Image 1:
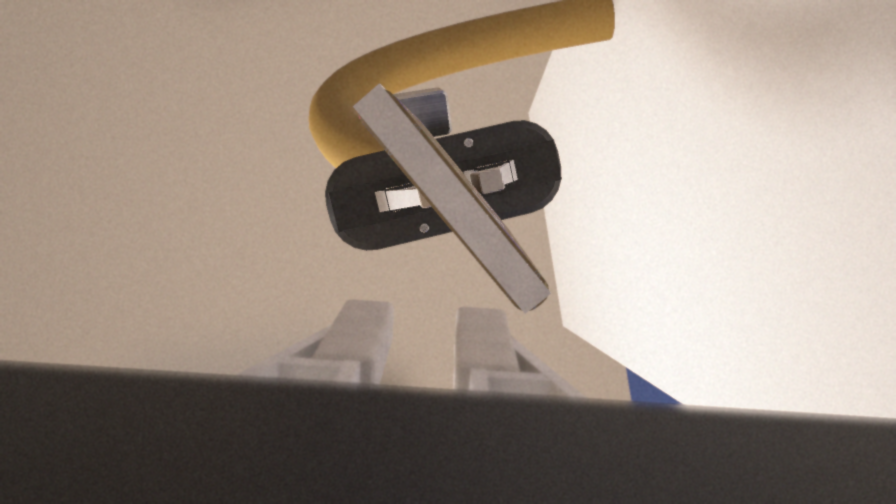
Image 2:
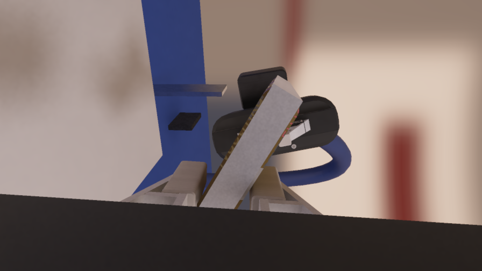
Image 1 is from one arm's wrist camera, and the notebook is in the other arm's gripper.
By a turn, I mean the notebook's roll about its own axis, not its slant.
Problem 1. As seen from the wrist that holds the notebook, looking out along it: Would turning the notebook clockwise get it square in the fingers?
No
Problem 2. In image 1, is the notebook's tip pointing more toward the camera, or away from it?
Toward
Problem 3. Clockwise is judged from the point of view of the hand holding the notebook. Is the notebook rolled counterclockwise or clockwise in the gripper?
Clockwise
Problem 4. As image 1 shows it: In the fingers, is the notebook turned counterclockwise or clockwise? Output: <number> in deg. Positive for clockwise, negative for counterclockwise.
-27
